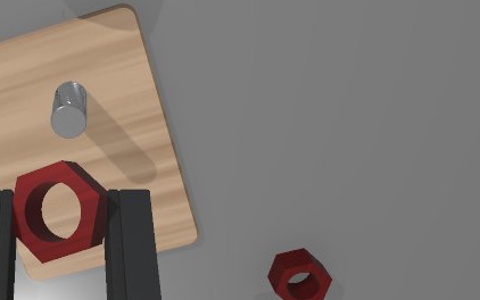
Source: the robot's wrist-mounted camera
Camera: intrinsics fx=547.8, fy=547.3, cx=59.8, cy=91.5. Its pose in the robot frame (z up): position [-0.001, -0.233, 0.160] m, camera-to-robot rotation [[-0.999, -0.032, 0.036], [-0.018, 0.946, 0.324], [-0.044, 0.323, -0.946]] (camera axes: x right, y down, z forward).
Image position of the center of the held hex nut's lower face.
[67, 209]
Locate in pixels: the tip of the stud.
[68, 122]
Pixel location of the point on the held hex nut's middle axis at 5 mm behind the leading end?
[58, 210]
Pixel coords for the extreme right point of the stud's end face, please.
[86, 123]
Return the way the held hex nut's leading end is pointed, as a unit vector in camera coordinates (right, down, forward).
[0.34, 0.16, 0.93]
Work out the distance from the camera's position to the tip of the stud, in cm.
14.7 cm
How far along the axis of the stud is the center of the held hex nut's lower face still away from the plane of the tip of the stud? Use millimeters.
43.3 mm
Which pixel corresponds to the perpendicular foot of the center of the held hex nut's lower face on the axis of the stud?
[62, 206]
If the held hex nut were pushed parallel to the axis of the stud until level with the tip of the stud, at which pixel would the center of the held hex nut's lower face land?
[72, 124]
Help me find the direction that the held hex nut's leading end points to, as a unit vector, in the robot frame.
[-0.31, 0.45, -0.84]
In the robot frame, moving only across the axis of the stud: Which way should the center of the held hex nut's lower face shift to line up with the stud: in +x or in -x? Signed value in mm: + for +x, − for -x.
1.1
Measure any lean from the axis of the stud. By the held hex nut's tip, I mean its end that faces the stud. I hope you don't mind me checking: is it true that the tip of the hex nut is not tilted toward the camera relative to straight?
Yes
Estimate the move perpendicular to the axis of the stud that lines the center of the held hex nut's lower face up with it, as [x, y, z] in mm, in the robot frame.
[1.1, -0.6, 0.0]
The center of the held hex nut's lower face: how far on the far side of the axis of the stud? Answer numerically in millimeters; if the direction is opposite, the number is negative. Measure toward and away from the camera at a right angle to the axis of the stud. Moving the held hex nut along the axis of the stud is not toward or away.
0.6
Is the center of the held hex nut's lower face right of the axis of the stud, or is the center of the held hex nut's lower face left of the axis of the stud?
right
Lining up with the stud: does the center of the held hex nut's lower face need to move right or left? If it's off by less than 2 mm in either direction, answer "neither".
neither
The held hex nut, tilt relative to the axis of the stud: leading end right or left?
right
